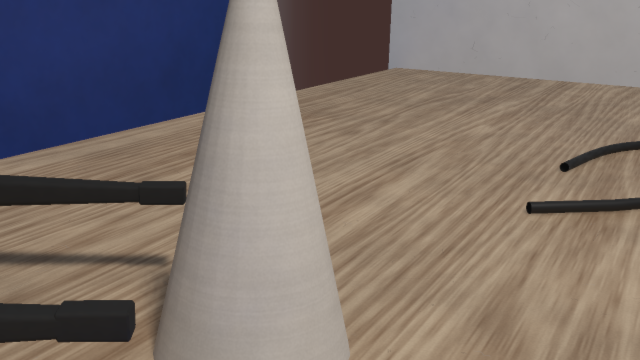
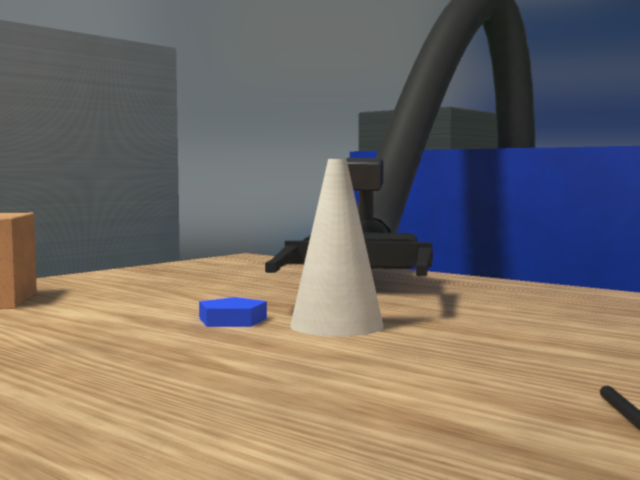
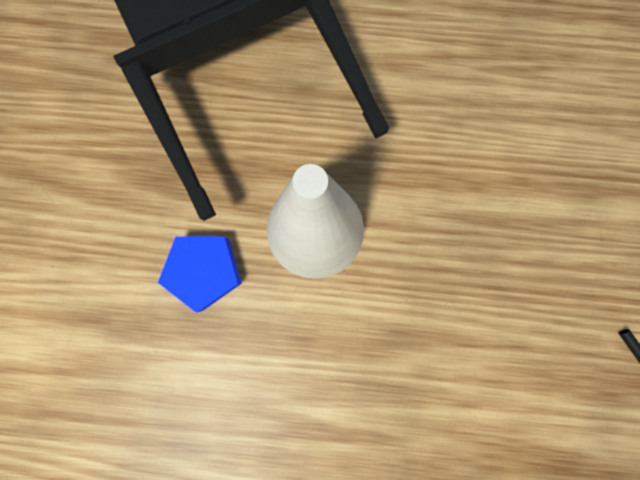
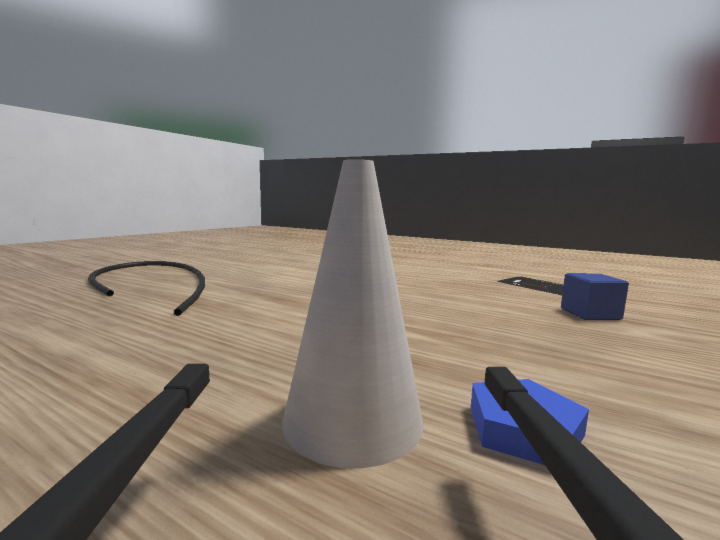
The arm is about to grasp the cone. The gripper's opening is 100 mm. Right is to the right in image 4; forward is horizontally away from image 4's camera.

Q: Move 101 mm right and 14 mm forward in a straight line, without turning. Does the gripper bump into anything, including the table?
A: Yes.
